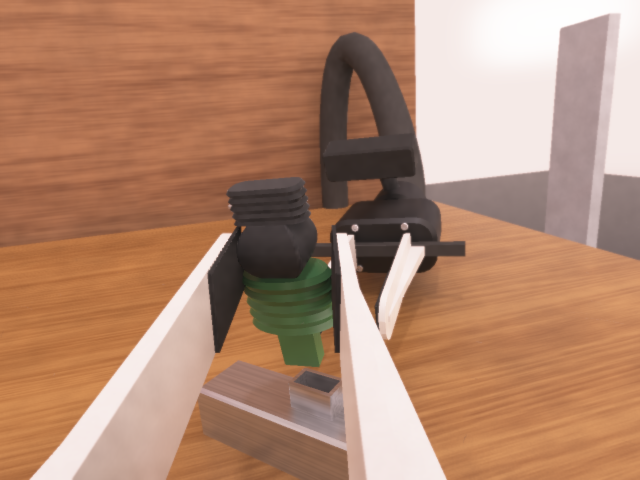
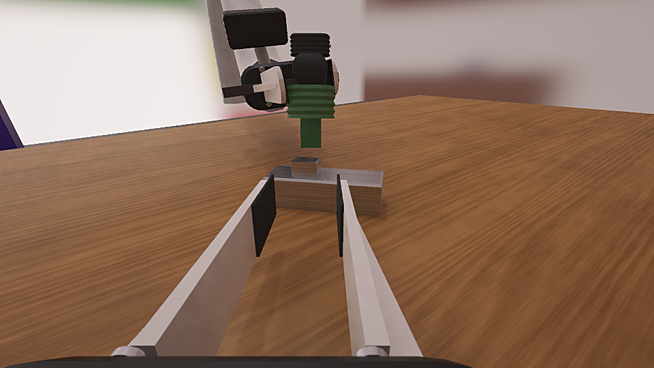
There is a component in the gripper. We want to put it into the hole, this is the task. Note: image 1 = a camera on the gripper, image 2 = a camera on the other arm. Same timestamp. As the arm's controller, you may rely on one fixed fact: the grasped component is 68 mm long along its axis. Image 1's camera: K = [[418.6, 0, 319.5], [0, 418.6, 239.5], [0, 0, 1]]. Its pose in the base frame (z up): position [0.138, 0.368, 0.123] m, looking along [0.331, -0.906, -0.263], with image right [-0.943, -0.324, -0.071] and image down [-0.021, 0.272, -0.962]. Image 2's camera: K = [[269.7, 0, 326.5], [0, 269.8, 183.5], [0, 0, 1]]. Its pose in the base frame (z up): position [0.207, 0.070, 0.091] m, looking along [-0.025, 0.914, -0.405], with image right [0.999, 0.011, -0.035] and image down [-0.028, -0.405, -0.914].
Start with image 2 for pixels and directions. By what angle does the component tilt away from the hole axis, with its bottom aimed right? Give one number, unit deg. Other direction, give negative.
-3
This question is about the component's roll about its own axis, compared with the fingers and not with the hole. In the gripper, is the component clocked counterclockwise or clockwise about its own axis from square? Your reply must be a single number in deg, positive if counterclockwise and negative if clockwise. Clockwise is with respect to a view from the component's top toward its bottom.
-16
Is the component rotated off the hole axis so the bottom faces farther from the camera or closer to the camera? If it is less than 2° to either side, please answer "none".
closer
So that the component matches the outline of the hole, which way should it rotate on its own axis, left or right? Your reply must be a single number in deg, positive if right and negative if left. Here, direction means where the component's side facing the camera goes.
-15
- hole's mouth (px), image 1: (316, 381)
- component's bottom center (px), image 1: (305, 360)
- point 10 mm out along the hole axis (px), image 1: (314, 357)
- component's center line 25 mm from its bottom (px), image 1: (291, 303)
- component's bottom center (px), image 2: (311, 147)
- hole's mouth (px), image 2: (306, 159)
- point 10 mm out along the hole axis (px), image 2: (305, 145)
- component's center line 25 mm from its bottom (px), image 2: (310, 108)
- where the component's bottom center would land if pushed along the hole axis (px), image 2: (311, 159)
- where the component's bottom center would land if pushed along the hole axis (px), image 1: (306, 380)
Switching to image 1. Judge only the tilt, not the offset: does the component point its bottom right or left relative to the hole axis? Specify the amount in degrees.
6° right
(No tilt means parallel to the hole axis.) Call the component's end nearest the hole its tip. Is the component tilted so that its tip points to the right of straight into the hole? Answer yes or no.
yes
